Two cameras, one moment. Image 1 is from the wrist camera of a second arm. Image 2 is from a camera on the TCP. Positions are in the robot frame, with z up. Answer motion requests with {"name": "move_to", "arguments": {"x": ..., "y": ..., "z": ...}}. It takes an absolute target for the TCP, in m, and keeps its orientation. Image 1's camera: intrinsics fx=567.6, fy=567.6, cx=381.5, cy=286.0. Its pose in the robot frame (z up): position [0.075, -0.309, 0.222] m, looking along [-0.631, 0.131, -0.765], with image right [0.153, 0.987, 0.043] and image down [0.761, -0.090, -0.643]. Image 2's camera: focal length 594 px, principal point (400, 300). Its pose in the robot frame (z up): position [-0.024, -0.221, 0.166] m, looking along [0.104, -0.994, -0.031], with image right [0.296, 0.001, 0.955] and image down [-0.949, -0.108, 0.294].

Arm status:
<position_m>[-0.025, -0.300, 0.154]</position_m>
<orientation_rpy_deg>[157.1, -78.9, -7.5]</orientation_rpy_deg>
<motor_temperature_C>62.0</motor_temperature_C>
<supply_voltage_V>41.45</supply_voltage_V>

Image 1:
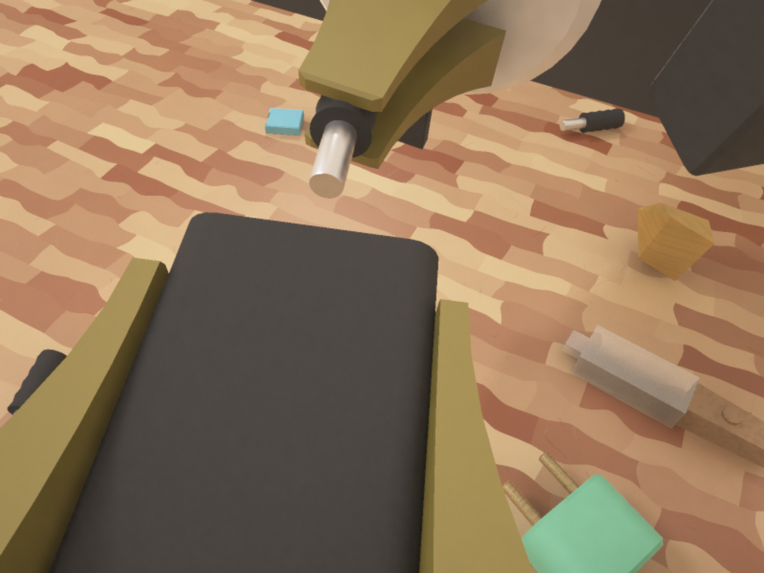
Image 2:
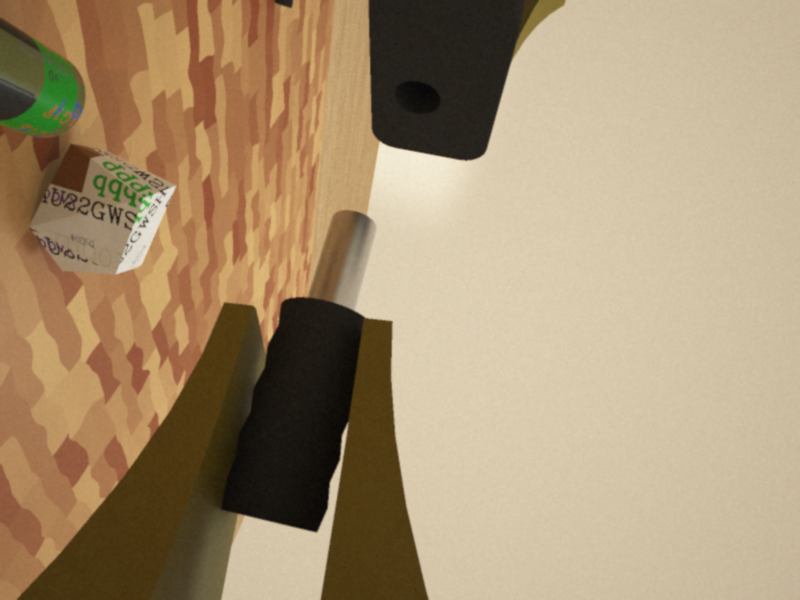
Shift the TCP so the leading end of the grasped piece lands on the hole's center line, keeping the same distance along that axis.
{"name": "move_to", "arguments": {"x": -0.025, "y": -0.301, "z": 0.159}}
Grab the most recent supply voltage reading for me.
41.45 V
